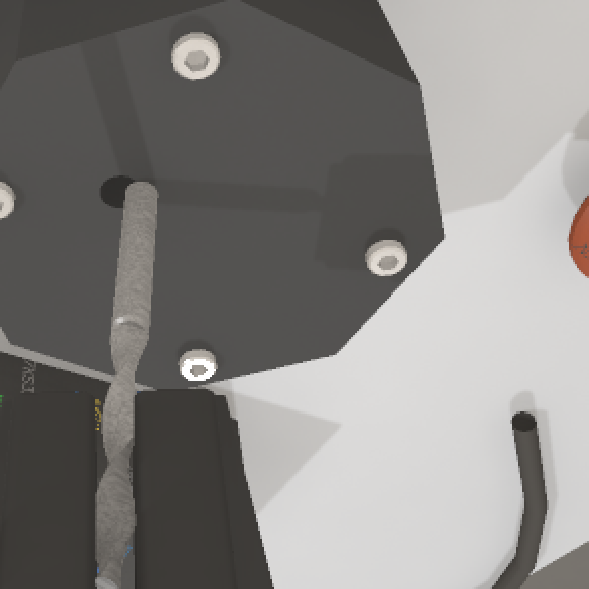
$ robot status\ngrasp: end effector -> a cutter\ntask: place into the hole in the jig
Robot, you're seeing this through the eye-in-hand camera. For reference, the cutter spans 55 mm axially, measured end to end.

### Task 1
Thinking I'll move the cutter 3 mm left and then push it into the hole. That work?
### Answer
No. Tilt the cutter's back end 5 degrees right, pivoting on its leading end. Then make that move, and slide it straight in.
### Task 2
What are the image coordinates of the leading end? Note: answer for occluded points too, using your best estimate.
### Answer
(141, 191)
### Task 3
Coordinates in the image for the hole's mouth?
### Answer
(120, 192)
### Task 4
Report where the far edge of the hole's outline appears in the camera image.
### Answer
(121, 208)
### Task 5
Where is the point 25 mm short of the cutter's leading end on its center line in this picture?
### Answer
(129, 334)
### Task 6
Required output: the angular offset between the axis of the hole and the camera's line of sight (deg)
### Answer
40
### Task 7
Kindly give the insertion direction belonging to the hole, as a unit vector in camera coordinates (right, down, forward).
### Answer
[-0.05, -0.58, 0.81]
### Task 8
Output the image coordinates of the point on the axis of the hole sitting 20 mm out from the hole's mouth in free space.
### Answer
(123, 299)
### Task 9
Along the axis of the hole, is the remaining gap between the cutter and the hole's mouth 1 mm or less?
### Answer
Yes
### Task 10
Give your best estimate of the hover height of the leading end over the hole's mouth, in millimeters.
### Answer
0
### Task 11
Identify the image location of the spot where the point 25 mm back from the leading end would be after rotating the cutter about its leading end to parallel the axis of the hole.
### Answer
(149, 330)
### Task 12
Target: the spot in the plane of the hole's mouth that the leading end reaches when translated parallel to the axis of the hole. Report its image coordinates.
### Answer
(141, 190)
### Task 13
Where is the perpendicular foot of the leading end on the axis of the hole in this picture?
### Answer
(120, 193)
